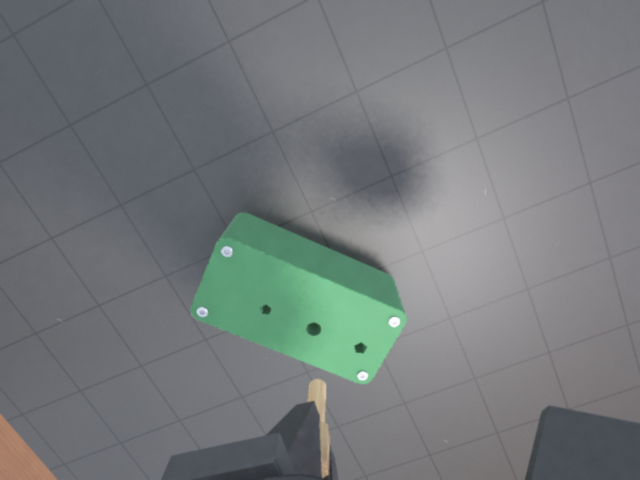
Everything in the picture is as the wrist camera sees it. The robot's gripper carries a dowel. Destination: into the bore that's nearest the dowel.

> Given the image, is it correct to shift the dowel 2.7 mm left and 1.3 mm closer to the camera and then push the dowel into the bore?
Yes. It's already straight, so go ahead.
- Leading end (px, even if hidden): (317, 384)
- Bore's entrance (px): (313, 329)
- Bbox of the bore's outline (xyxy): [306, 322, 321, 335]
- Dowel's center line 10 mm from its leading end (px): (316, 403)
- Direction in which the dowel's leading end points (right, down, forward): [0.04, -0.31, 0.95]
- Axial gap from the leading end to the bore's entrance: 35.8 mm
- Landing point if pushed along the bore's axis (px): (319, 332)
